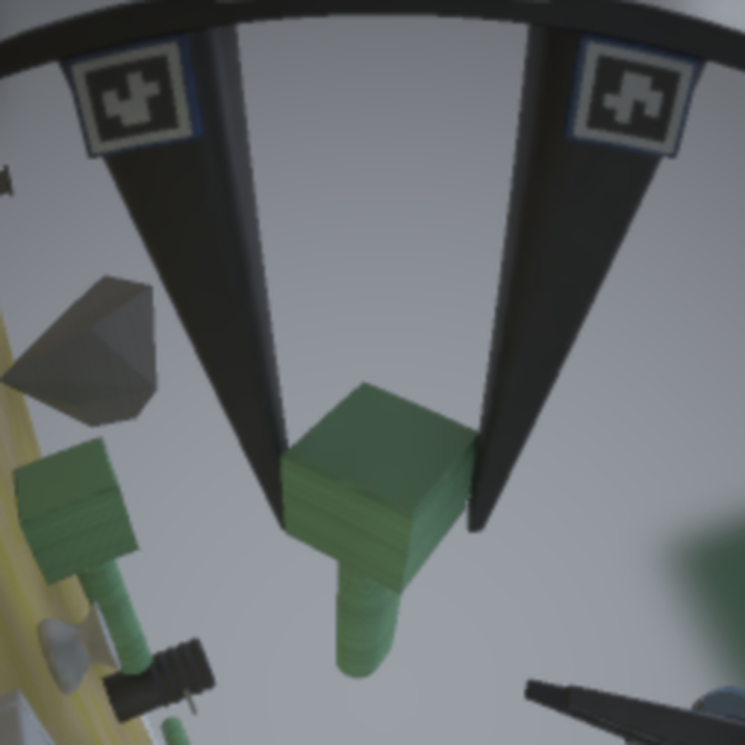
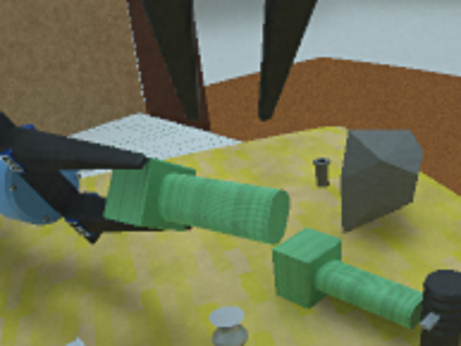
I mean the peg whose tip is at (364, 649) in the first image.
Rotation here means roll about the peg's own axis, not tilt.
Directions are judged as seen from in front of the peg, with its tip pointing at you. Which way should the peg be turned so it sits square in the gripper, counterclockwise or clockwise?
Clockwise
